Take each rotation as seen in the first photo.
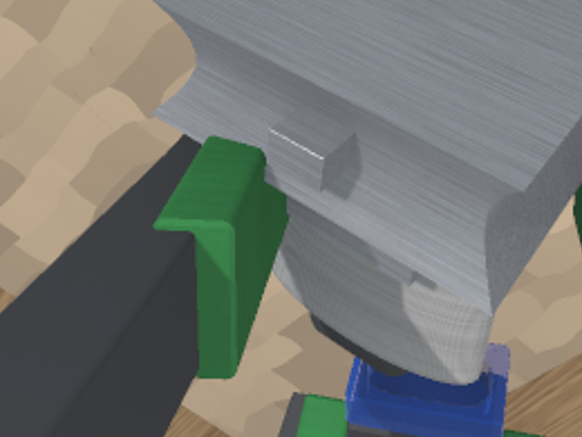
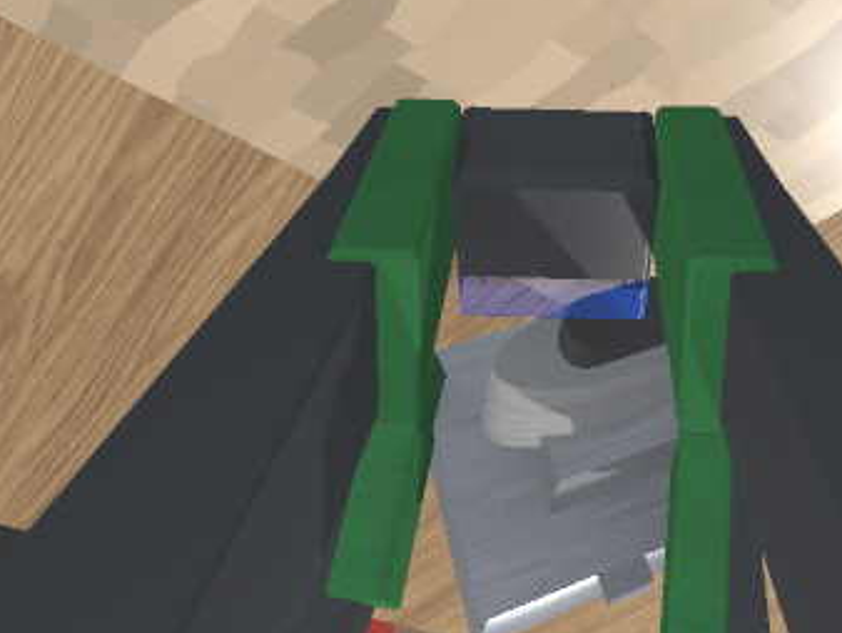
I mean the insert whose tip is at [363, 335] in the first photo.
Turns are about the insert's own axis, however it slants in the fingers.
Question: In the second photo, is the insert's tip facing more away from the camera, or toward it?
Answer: Toward

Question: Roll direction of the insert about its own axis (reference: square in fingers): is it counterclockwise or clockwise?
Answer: Clockwise
